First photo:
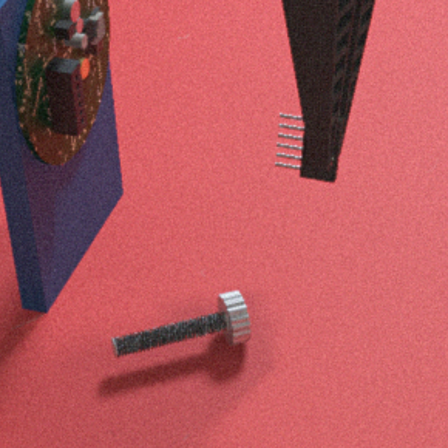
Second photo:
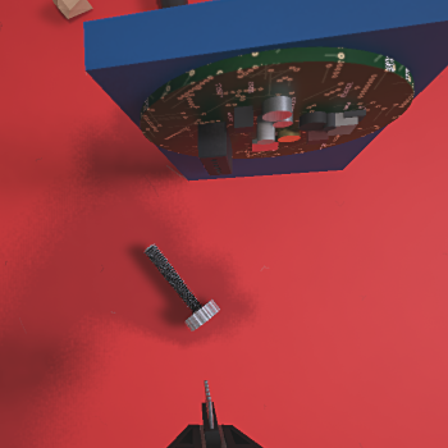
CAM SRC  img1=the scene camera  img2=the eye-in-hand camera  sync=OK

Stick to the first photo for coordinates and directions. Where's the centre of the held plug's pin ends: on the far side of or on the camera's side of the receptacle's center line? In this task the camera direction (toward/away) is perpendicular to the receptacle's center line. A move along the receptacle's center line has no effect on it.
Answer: Camera's side

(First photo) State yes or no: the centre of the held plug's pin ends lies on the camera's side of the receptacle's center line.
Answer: Yes

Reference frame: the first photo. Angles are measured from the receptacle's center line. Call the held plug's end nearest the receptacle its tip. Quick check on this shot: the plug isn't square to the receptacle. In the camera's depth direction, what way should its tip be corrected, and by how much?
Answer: Away from the camera, 3°

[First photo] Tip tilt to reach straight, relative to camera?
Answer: 3° away from the camera.

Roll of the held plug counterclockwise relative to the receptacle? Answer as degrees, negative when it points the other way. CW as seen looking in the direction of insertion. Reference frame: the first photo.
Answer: -11

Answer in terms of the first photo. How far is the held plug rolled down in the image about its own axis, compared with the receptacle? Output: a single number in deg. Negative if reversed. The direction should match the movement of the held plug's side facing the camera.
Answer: -11

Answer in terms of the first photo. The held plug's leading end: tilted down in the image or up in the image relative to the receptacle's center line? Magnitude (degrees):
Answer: 0 deg
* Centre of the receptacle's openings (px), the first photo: [79, 99]
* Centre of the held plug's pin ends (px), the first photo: [277, 140]
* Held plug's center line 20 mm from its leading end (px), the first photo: [336, 149]
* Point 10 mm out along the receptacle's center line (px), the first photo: [105, 103]
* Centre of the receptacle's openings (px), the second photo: [217, 167]
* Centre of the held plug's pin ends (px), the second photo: [207, 389]
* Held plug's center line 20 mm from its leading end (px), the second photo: [211, 447]
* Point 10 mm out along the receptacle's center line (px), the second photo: [217, 197]
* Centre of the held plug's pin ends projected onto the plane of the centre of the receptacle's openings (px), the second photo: [202, 168]
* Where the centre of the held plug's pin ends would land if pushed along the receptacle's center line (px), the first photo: [74, 107]
